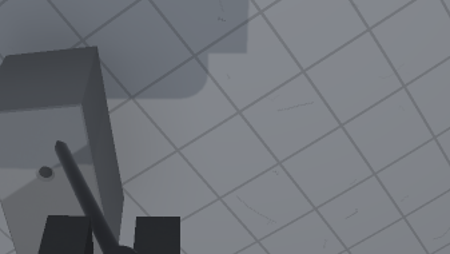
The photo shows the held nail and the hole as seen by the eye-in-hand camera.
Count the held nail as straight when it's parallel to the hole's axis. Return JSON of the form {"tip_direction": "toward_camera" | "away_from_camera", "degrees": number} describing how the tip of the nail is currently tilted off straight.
{"tip_direction": "away_from_camera", "degrees": 16.0}
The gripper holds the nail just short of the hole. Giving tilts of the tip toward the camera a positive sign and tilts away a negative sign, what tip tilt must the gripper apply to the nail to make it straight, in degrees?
+16.0°
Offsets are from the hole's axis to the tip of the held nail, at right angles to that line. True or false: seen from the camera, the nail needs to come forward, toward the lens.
False
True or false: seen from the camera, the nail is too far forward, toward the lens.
True
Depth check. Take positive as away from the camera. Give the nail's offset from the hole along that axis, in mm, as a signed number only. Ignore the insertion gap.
-19.9
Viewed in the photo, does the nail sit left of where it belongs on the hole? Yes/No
No
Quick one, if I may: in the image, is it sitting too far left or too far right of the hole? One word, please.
right
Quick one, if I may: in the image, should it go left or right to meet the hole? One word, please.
left
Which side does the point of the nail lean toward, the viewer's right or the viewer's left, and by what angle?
The viewer's left, 15.2°
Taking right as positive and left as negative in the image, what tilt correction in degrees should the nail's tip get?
15.2°
